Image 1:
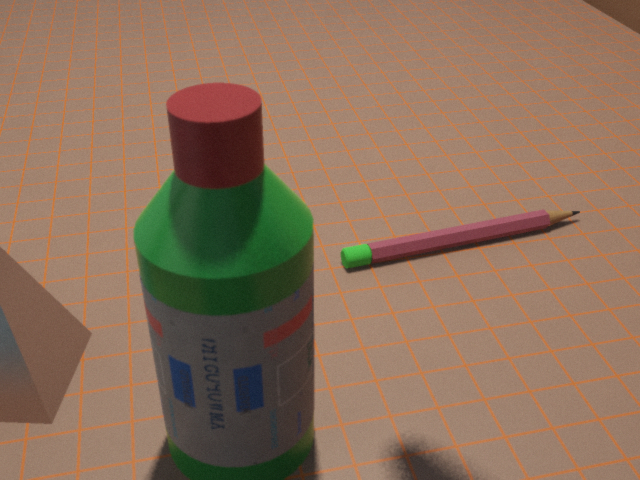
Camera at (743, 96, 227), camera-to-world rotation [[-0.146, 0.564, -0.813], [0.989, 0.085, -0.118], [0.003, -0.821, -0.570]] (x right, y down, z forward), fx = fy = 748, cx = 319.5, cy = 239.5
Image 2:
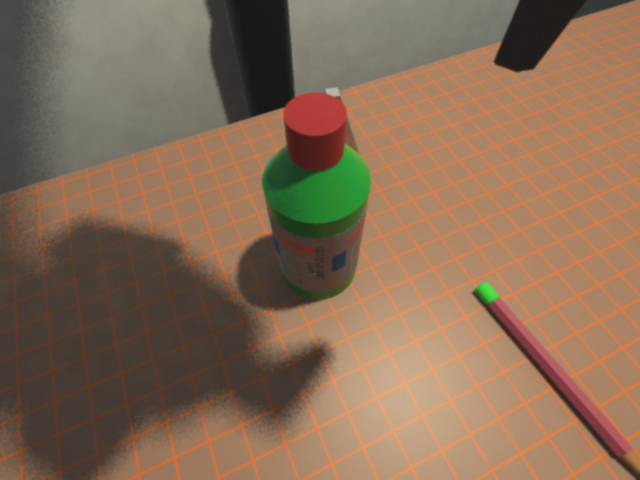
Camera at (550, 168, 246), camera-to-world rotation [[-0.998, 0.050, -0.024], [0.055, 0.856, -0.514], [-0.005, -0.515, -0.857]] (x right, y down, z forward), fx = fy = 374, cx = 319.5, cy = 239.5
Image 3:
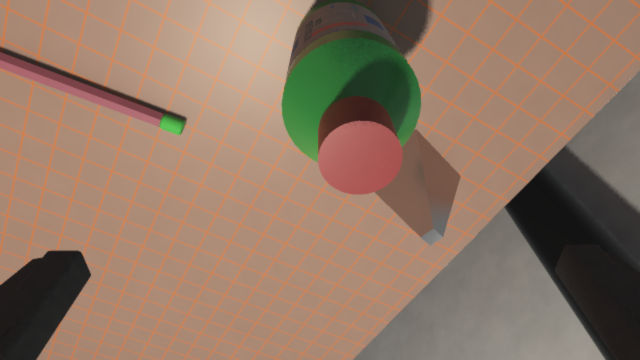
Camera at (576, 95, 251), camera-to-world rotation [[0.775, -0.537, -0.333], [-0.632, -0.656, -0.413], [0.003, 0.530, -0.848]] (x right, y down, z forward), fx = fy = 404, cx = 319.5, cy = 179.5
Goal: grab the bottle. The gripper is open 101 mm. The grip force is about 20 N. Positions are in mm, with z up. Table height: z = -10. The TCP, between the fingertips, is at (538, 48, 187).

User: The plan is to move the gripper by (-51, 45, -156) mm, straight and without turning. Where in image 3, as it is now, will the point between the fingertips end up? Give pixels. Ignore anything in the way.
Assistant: (193, 54)

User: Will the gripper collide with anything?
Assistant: Yes
